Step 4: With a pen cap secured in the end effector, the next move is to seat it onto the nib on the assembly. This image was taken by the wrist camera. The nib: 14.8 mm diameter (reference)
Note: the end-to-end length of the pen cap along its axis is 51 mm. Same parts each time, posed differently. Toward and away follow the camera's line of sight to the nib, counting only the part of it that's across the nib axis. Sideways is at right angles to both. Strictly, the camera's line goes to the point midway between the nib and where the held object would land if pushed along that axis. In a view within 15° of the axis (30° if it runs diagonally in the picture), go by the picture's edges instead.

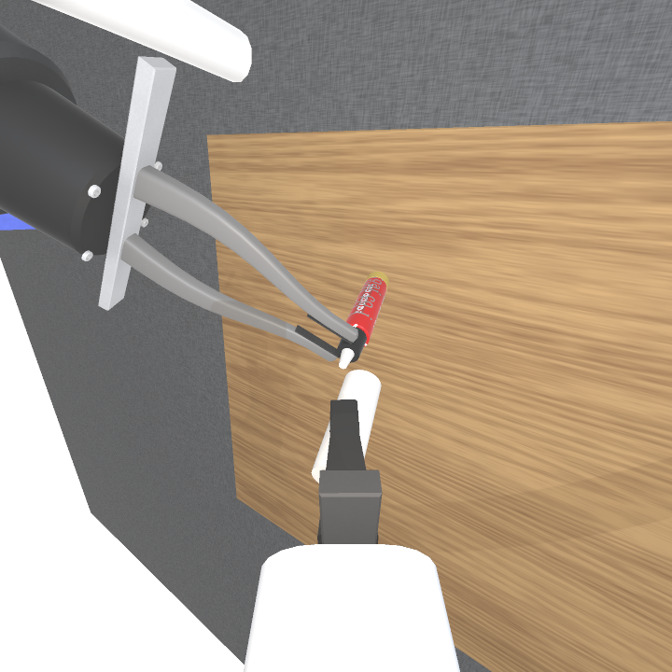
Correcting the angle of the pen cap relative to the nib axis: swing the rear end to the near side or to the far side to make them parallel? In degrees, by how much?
Near side, 5°
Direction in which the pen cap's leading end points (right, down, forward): [0.28, -0.62, 0.74]

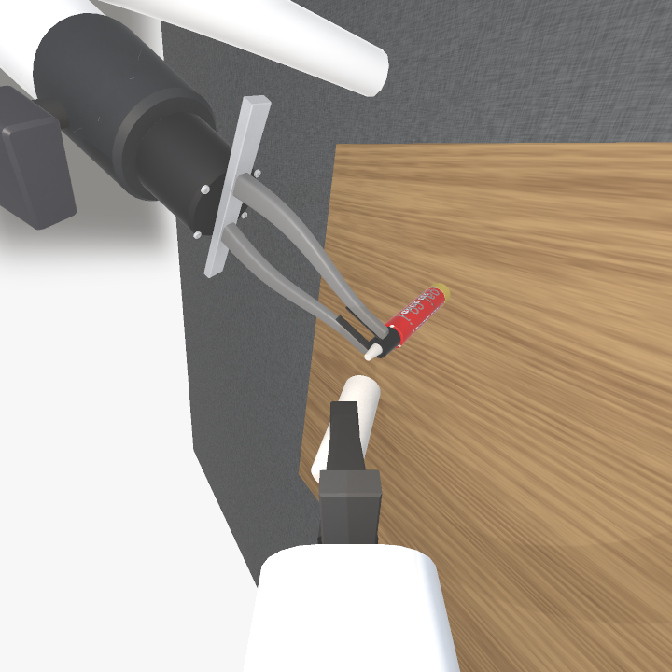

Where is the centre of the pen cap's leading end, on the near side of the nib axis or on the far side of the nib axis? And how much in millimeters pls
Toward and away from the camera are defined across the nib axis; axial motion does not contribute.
Near side, 10 mm

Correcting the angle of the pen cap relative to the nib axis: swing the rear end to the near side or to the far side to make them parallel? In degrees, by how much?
Far side, 13°

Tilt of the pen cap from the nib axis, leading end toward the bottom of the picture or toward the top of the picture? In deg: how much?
Up, 17°
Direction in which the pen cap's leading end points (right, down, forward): [0.28, -0.51, 0.81]

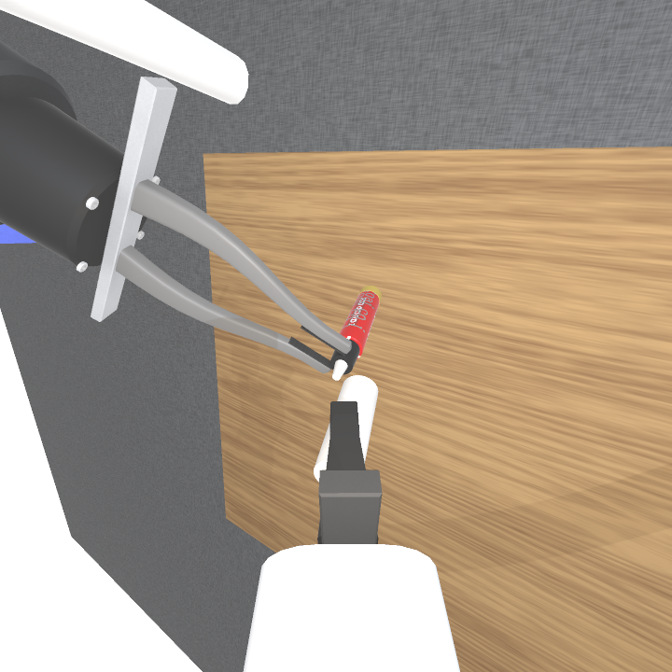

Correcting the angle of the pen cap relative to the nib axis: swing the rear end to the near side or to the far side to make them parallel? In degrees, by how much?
Far side, 1°

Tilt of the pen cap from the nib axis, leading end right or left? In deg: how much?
Left, 1°
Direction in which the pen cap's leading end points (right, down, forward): [0.24, -0.51, 0.83]

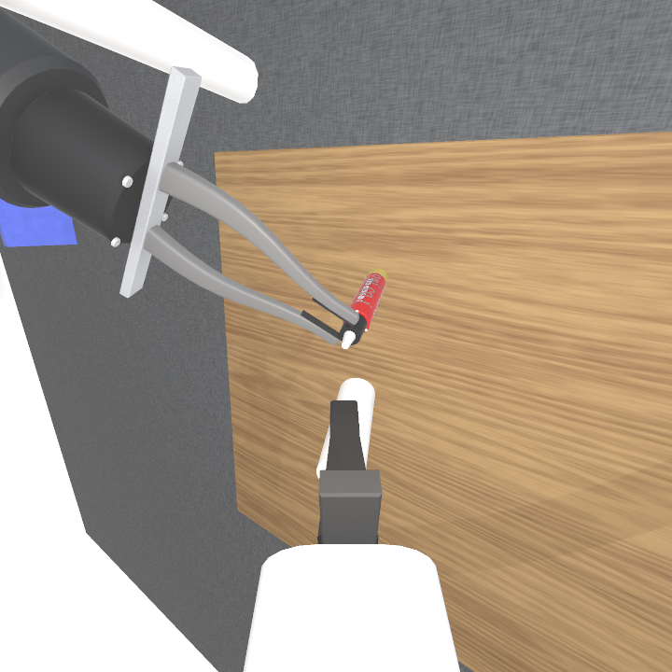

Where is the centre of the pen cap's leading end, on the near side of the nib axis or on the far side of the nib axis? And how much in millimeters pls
Far side, 6 mm

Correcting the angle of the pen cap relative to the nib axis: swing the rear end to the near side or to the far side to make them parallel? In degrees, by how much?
Far side, 6°

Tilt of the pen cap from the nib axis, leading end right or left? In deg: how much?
Left, 4°
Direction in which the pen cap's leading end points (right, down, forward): [0.18, -0.46, 0.87]

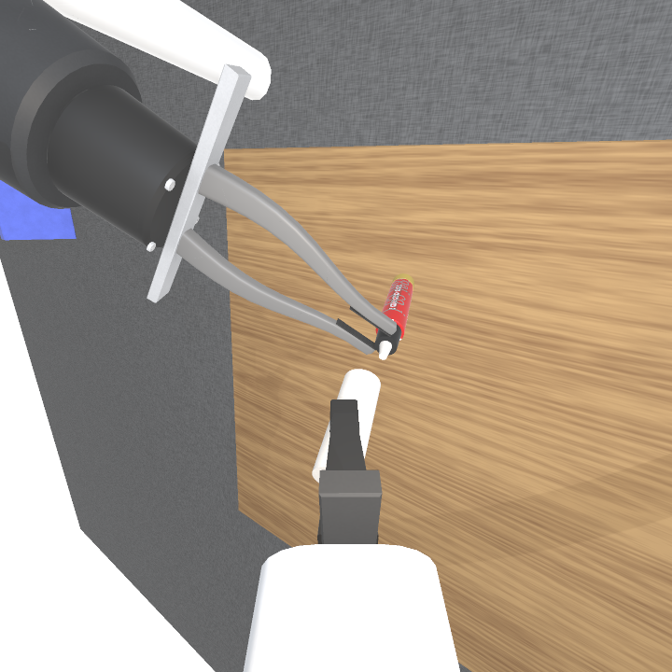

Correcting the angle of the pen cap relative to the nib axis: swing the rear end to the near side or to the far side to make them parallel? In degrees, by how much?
Near side, 8°
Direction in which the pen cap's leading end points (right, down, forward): [0.27, -0.63, 0.73]

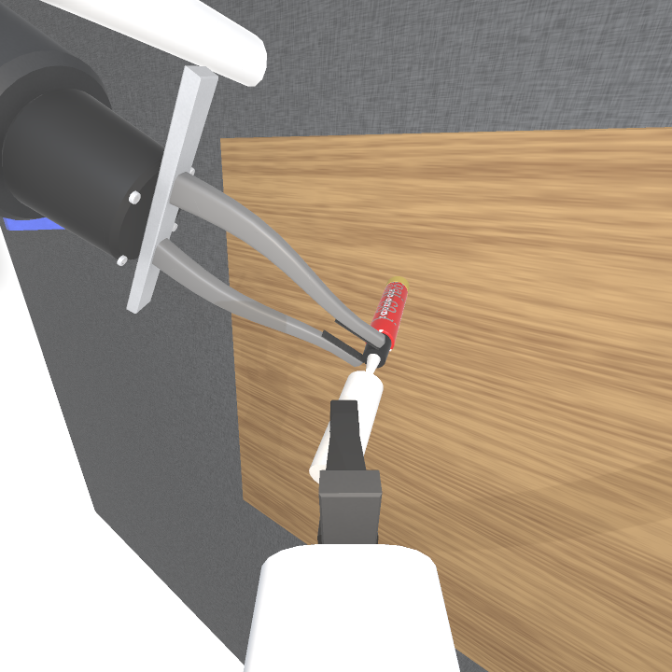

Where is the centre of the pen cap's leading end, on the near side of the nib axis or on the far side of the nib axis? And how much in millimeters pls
Near side, 2 mm

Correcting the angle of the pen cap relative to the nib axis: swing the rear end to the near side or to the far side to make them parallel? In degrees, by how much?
Near side, 5°

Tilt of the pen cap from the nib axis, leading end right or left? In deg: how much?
Right, 1°
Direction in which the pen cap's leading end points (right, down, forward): [0.32, -0.60, 0.73]

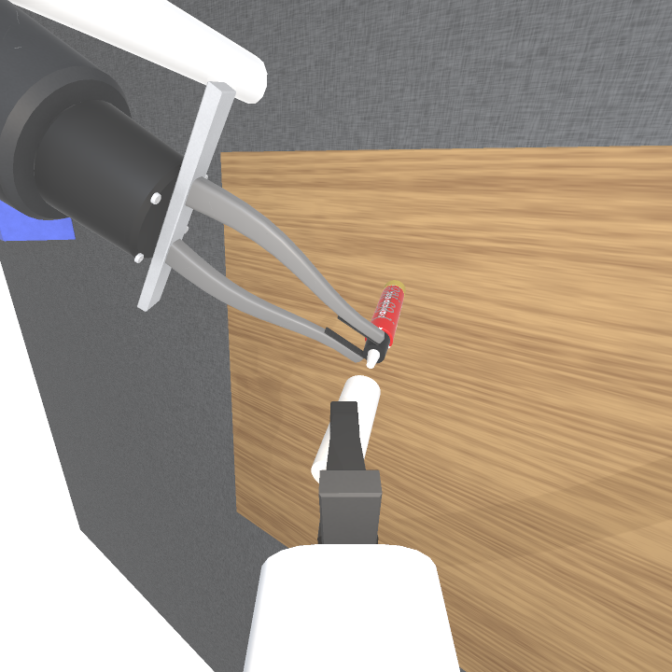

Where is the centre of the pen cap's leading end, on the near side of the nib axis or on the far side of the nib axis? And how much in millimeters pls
0 mm

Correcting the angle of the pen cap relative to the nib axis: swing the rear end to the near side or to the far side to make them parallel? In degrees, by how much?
0°

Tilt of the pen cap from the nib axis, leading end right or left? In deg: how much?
0°
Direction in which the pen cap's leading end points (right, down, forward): [0.28, -0.51, 0.81]
